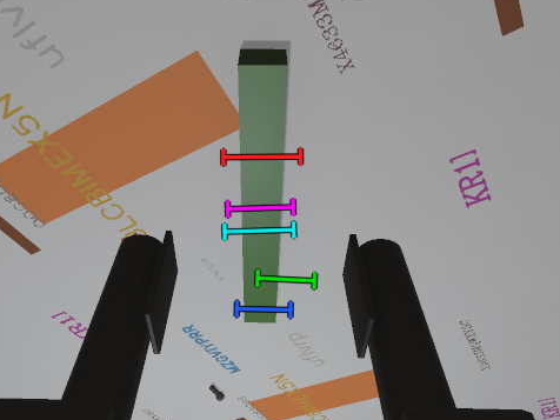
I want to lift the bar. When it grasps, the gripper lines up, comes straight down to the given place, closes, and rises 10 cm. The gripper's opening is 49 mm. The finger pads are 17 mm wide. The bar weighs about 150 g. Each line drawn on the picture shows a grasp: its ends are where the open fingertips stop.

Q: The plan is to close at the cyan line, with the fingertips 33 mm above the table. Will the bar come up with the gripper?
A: No.
